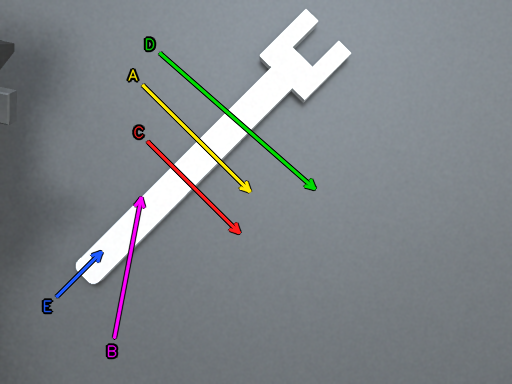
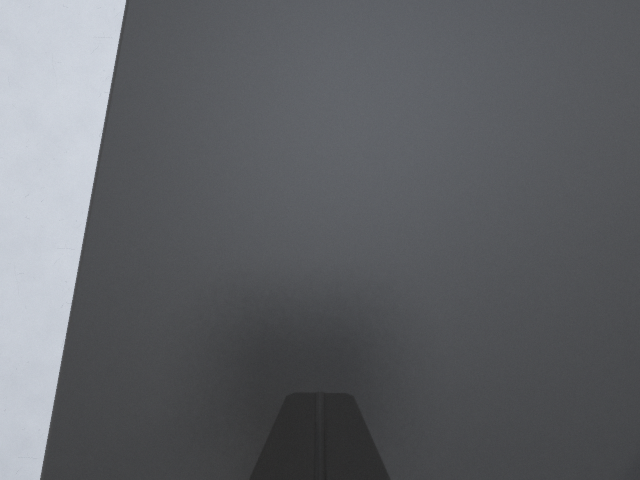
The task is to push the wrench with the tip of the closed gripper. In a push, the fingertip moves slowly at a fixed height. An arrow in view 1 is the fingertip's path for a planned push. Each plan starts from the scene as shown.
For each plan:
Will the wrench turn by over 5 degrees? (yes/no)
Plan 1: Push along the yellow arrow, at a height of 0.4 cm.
yes
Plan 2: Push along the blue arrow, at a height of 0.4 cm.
no
